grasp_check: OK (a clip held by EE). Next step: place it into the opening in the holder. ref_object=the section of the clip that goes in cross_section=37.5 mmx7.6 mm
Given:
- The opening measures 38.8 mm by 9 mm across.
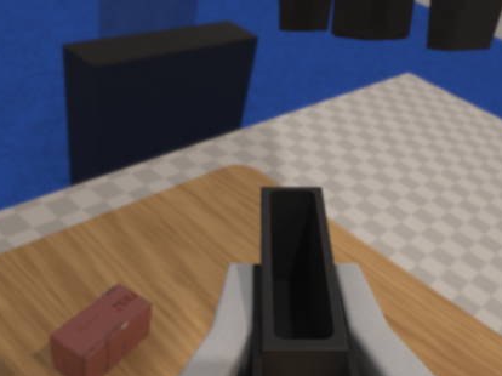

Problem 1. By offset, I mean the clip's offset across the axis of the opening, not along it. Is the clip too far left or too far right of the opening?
right
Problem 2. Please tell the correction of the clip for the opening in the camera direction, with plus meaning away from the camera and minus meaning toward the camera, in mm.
-9 mm
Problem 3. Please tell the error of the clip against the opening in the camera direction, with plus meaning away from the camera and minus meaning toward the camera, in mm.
+9 mm
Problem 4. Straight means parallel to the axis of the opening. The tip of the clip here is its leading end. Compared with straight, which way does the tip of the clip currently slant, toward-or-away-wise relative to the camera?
Toward the camera
